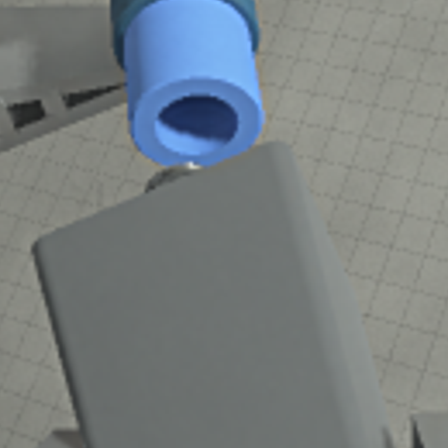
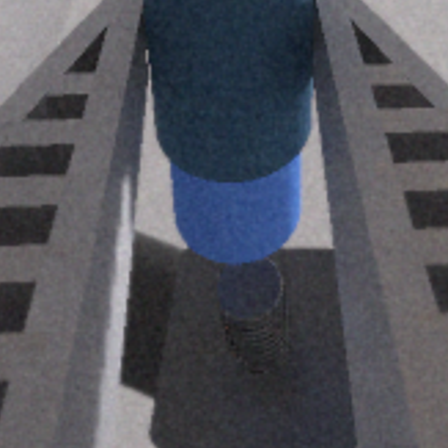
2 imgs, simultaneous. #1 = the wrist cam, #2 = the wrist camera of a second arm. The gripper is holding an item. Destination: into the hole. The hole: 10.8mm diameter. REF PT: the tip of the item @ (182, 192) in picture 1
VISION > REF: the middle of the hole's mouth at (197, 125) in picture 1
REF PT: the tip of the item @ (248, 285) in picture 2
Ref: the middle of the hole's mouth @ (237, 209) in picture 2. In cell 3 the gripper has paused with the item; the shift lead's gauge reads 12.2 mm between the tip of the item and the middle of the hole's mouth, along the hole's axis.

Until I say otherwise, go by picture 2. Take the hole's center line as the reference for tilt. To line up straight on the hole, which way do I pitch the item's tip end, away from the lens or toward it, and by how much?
Away from the lens, 7°
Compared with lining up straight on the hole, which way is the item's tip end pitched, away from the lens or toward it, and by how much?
Toward the lens, 7°
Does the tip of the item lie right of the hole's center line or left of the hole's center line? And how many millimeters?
right, 1.1 mm
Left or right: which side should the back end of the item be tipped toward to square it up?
Left
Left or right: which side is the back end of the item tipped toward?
Right
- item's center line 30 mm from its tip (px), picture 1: (230, 375)
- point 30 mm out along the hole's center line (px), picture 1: (219, 311)
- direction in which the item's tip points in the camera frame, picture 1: [-0.26, -0.61, 0.75]
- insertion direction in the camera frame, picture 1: [-0.16, -0.71, 0.68]
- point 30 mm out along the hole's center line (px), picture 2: (243, 348)
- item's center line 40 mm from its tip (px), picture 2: (280, 419)
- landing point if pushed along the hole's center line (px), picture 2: (246, 225)
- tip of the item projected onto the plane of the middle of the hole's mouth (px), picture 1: (175, 123)
